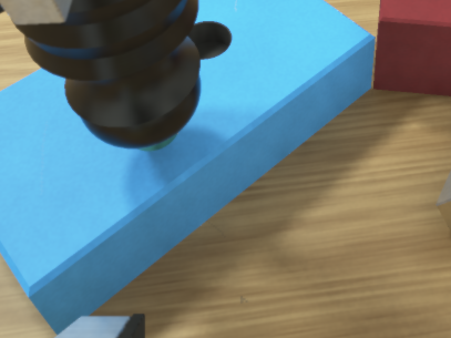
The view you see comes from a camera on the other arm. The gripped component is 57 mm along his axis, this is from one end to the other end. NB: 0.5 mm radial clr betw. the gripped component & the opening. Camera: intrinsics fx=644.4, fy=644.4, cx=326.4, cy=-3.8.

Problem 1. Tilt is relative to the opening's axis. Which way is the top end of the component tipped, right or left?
It's tipped left.
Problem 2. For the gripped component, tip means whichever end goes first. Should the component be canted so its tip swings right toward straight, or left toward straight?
Left
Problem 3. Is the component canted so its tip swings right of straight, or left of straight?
Right
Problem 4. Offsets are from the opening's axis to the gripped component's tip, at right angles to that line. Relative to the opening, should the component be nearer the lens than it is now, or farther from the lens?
Farther
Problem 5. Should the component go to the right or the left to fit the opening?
It should go to the right.
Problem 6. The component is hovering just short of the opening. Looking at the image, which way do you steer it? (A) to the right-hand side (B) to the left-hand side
A
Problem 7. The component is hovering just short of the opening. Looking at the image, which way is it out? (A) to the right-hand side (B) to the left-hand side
B
